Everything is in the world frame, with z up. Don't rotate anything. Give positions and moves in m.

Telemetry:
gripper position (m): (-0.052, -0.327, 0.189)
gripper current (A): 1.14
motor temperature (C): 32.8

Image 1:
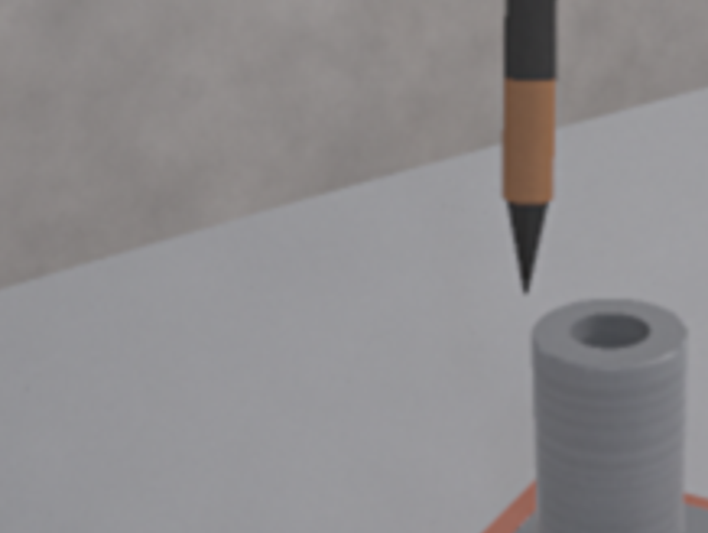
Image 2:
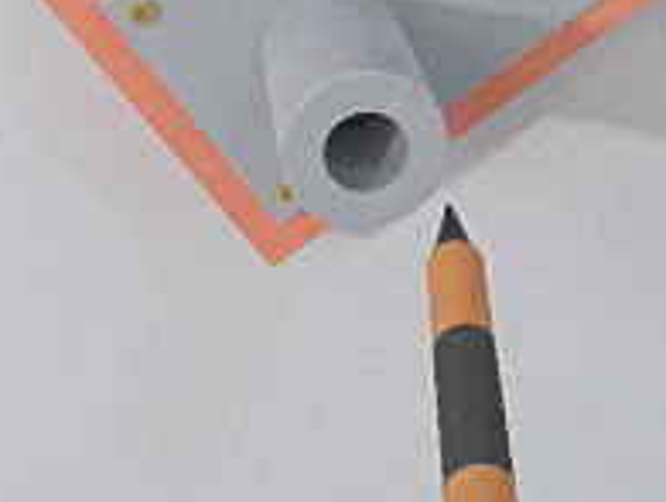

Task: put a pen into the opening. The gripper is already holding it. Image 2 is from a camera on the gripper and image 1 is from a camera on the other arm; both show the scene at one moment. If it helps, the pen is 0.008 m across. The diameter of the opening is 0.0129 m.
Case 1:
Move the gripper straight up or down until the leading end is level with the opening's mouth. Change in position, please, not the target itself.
(0.000, 0.000, -0.006)

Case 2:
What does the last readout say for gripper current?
1.14 A

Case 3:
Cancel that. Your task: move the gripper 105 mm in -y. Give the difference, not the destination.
(0.000, -0.105, 0.000)
